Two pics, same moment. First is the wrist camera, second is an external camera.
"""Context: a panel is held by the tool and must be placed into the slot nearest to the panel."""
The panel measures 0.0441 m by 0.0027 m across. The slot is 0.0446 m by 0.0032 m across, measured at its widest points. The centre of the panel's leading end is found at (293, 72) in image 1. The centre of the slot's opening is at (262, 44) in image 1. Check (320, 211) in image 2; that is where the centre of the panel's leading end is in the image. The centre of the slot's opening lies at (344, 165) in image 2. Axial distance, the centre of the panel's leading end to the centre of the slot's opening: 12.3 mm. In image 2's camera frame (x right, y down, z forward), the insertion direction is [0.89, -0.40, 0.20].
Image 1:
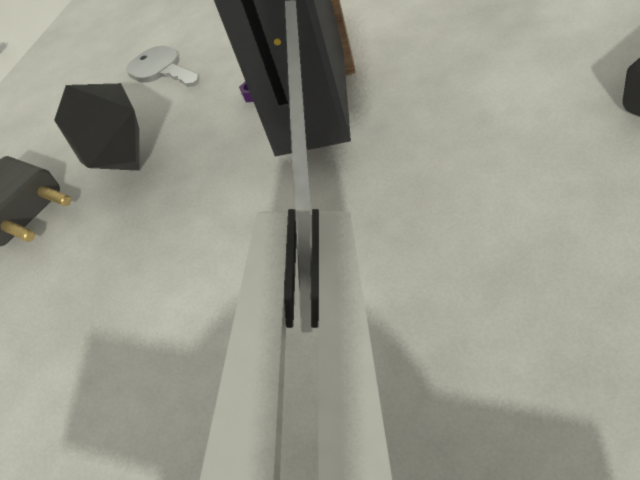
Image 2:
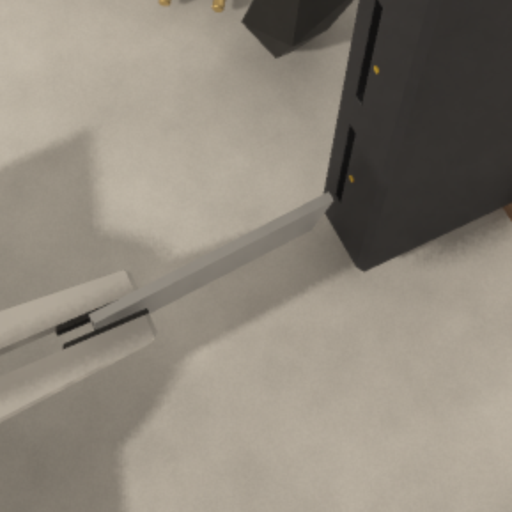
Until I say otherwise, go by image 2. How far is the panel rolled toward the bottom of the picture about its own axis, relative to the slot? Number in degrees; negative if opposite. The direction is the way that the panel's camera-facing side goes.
13.7
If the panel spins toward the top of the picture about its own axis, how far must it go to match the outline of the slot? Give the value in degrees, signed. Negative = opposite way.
13.7
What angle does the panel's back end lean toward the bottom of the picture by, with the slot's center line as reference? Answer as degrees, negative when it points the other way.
2.8
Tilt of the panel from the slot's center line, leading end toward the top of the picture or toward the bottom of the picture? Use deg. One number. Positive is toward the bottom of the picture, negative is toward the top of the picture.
-2.8
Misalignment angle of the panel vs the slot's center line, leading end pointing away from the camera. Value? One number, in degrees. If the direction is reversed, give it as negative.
-2.5
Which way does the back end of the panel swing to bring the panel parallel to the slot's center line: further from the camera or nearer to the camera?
nearer
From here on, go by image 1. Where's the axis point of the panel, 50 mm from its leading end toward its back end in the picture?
(300, 202)
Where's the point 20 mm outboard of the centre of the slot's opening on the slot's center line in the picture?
(259, 84)
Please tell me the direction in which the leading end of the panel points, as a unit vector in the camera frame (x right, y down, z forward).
[-0.06, -0.78, 0.63]
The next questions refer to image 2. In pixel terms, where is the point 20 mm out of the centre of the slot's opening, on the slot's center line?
(283, 193)
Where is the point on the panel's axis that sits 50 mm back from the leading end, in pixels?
(164, 291)
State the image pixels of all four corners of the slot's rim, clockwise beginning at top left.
(349, 123), (355, 133), (340, 203), (335, 194)
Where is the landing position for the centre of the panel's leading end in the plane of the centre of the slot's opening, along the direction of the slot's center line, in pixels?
(357, 194)
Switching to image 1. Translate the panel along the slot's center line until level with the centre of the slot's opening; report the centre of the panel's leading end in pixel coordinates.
(293, 48)
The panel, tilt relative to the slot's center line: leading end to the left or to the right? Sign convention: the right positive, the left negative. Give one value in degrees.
-2.7
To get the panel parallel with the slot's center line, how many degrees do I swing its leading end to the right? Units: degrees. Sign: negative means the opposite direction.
2.7
